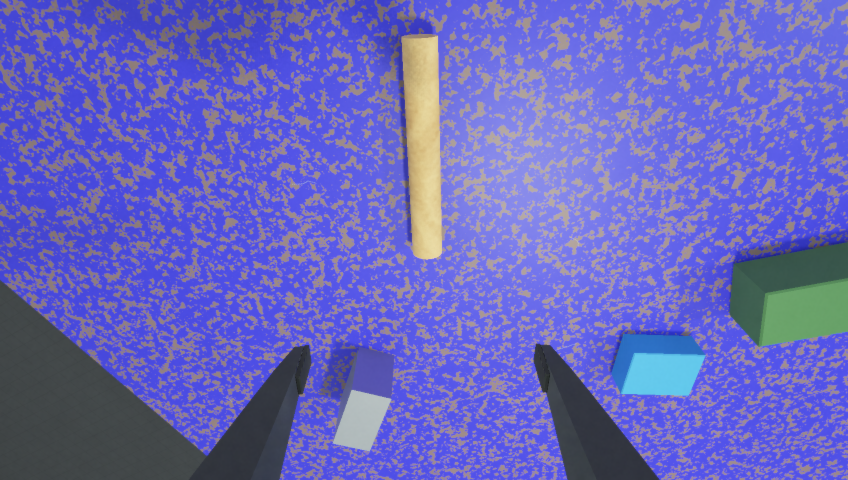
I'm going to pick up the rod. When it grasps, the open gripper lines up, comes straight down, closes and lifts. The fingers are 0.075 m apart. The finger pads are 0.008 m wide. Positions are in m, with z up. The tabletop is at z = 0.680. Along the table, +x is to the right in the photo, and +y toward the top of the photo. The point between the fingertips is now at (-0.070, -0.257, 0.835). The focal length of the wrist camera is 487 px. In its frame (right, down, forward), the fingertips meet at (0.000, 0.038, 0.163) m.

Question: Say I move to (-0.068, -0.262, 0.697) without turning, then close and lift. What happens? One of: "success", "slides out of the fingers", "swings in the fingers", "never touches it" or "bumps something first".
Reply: slides out of the fingers

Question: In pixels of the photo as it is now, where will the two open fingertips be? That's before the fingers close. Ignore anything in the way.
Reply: (361, 198) and (488, 197)

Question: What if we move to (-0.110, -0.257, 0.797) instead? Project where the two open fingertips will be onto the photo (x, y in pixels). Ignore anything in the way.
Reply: (229, 289) and (415, 288)

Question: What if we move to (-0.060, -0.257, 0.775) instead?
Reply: (361, 259) and (529, 258)
